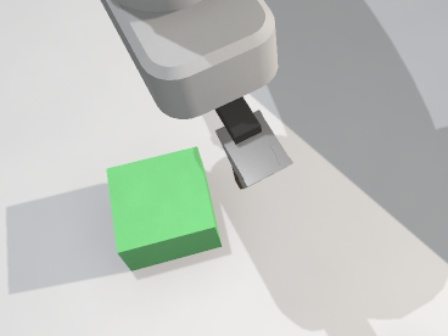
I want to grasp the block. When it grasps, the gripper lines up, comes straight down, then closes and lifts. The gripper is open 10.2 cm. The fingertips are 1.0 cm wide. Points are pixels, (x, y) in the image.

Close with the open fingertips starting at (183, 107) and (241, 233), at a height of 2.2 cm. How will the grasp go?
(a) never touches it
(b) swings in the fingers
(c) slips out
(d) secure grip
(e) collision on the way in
c
